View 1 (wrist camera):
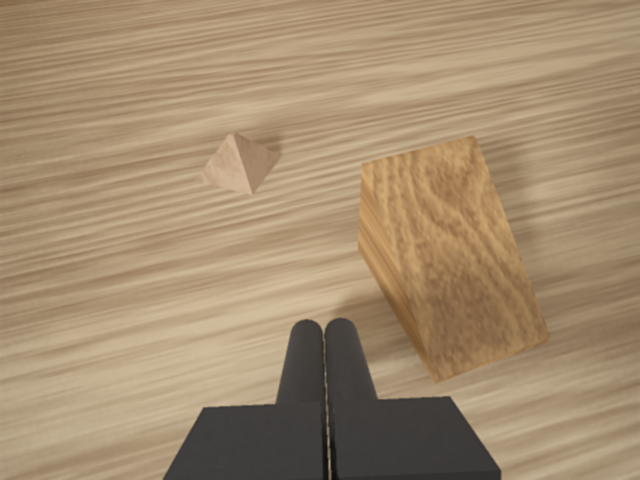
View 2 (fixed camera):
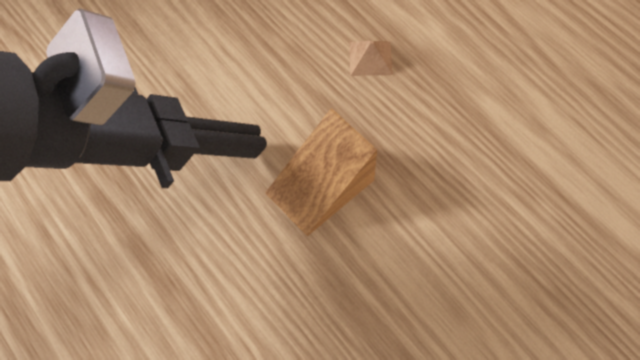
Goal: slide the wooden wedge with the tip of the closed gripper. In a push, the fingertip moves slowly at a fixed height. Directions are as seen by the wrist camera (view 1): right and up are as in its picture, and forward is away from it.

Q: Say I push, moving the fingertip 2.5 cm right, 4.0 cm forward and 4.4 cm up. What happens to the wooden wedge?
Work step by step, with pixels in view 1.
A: The push goes from (324, 347) to (381, 224).
In view 1, it goes mostly up.
The center of mass is at (438, 247). Projected to the push's height, it's at (436, 253).
The push's line passes left of the center of mass.
Pushing up, left of the center of mass, turns it clockwise.
Answer: It slides, and turns clockwise by about 20° (seen from above).
